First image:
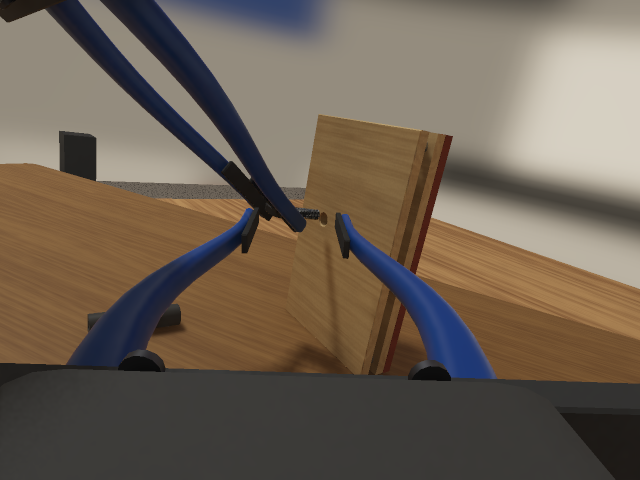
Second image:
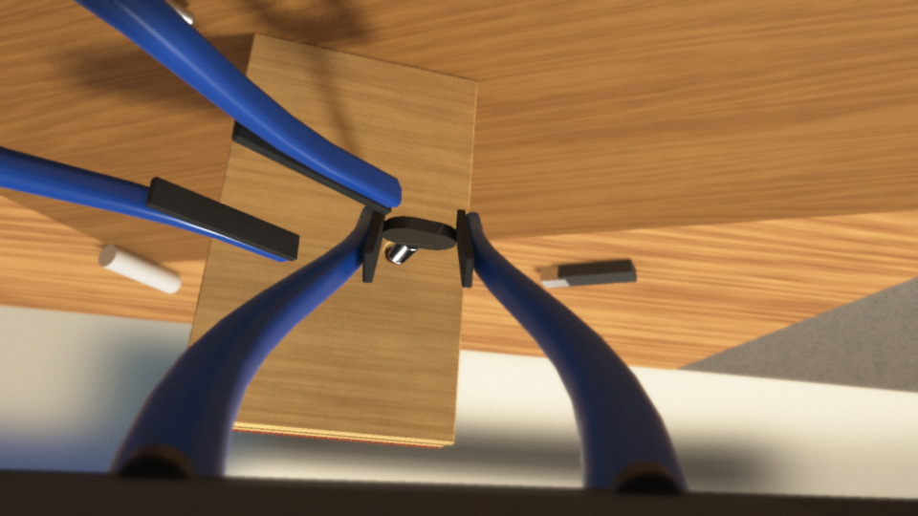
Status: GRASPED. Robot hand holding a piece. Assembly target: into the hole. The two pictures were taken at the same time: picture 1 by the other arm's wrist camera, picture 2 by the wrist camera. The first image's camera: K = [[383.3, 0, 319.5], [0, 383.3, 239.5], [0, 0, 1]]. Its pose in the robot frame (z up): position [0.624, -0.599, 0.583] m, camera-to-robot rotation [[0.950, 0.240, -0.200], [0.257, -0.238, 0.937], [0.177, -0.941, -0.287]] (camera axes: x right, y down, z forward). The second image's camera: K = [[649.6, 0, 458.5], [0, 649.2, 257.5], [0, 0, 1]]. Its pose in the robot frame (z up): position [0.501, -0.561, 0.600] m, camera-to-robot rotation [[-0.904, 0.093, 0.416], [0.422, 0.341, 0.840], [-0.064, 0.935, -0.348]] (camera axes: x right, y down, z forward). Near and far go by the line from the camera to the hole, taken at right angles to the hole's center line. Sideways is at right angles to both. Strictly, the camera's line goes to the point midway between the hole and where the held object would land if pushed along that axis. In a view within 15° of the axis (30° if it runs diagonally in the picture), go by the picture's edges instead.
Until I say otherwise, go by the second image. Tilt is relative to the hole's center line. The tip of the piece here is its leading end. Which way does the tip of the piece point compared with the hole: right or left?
Left

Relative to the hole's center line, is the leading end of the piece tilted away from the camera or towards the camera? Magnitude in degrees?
1° away

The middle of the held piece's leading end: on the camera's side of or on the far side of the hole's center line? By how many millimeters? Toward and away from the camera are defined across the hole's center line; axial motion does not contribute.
2.1 mm to the camera's side

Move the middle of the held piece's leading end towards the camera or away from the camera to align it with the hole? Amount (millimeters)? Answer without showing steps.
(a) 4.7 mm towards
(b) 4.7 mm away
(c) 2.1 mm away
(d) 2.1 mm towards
c
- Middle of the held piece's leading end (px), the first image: (317, 214)
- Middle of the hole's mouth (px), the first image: (323, 219)
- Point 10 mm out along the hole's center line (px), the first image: (305, 219)
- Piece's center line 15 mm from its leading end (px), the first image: (288, 211)
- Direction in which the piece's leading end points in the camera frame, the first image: [0.85, 0.06, 0.52]
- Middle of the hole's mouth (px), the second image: (395, 251)
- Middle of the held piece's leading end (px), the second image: (397, 255)
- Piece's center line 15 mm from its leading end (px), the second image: (414, 238)
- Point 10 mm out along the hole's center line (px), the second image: (402, 238)
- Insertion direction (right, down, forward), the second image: [-0.26, 0.32, 0.91]
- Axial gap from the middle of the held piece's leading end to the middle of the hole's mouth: 3.8 mm
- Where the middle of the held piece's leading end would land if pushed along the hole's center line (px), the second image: (395, 259)
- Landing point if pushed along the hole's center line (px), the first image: (324, 214)

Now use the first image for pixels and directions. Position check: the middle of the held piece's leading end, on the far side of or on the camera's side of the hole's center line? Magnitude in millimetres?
0.6 mm to the camera's side

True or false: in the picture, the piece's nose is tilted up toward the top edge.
False

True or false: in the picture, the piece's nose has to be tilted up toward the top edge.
True
